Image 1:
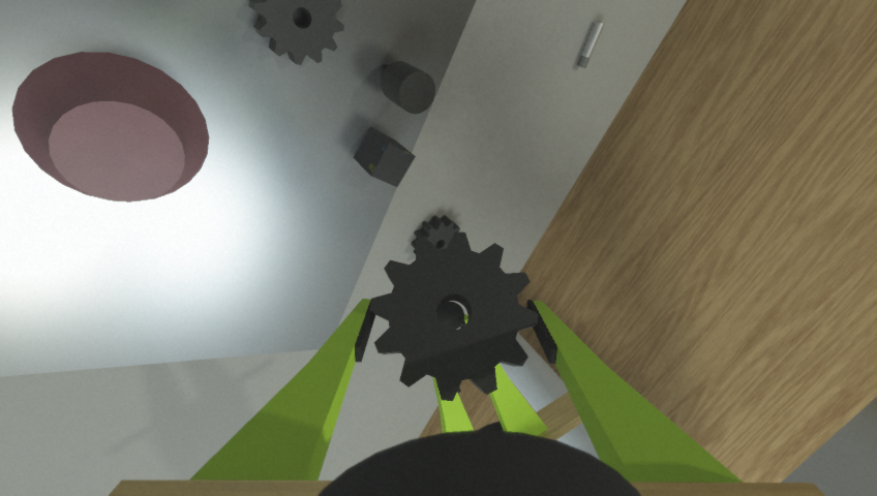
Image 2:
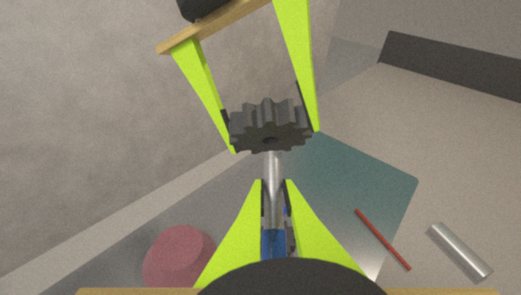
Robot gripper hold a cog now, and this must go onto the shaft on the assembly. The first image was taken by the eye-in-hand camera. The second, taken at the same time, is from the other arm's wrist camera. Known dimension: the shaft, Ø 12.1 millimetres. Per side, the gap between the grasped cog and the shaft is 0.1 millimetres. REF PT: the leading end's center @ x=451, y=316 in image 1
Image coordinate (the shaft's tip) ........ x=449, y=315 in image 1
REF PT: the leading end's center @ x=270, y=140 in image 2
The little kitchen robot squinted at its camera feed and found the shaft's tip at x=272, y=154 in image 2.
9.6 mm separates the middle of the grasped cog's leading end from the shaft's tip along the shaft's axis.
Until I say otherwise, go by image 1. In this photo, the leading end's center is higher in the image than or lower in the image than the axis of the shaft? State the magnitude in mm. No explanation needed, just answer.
2.4 mm lower
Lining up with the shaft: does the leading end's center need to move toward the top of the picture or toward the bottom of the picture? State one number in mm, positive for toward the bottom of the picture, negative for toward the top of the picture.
-2.4
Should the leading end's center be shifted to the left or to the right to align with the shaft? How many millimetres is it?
0.0 mm
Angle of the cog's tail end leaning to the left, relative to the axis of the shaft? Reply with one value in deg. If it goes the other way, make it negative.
2
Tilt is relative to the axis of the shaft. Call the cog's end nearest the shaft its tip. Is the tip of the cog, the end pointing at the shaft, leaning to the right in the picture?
Yes
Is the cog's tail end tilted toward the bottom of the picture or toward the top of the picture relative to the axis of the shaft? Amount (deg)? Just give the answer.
5° down
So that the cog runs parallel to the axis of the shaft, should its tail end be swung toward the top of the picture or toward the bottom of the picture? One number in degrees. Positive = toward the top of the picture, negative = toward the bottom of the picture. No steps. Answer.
5
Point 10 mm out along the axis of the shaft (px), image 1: x=451, y=310
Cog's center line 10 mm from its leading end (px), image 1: x=453, y=313
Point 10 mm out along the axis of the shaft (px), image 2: x=272, y=141
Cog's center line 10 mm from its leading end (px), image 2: x=269, y=127
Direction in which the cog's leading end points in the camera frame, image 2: [0.07, 0.93, -0.37]
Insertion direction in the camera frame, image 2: [0.00, 0.91, -0.42]
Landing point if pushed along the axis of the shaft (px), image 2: x=270, y=153
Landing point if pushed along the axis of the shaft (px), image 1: x=449, y=321
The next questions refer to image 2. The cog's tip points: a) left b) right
b
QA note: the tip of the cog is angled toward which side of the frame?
Right
